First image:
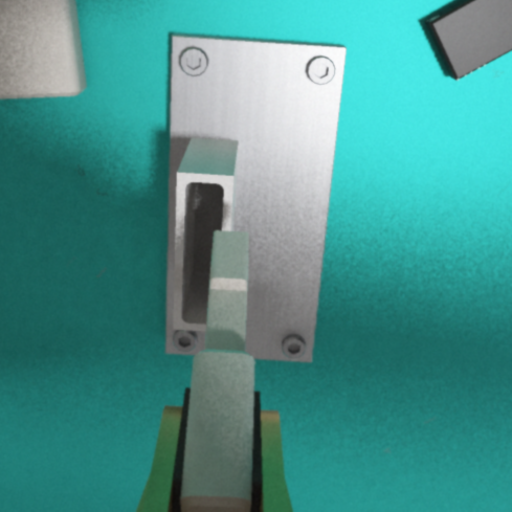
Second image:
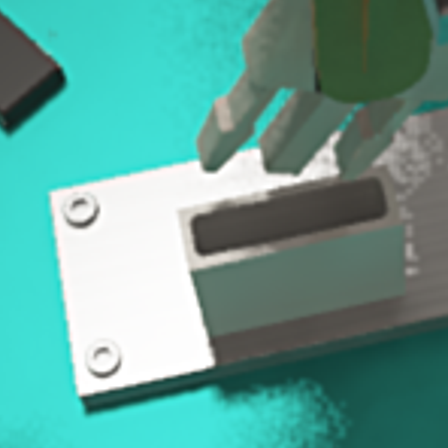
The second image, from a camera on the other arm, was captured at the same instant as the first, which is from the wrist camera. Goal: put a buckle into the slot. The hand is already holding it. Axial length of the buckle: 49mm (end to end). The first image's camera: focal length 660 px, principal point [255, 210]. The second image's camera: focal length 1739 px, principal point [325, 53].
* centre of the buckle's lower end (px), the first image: [229, 275]
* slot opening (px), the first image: [202, 256]
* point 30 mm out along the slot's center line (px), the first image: [186, 328]
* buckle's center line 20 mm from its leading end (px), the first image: [224, 366]
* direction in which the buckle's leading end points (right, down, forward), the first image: [0.02, -0.76, 0.65]
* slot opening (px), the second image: [288, 216]
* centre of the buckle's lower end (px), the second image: [276, 159]
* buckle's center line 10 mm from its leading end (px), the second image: [302, 126]
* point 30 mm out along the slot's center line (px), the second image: [275, 129]
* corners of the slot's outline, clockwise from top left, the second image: [187, 216], [379, 174], [390, 216], [195, 258]
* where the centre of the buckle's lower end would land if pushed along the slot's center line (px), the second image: [280, 183]
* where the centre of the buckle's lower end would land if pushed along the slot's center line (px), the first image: [231, 257]
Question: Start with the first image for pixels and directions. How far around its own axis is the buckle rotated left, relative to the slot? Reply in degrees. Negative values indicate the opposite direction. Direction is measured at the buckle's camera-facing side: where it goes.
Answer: 0
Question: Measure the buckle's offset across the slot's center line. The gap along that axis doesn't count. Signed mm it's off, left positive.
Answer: -6.2 mm
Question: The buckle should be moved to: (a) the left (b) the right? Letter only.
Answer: a
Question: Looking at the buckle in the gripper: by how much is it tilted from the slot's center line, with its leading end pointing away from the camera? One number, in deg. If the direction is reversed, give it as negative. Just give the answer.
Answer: -29
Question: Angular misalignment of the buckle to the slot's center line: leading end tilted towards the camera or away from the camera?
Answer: towards
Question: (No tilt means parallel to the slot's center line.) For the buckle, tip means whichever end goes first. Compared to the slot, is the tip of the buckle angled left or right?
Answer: Left.
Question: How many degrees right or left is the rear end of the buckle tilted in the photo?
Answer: 4° right.
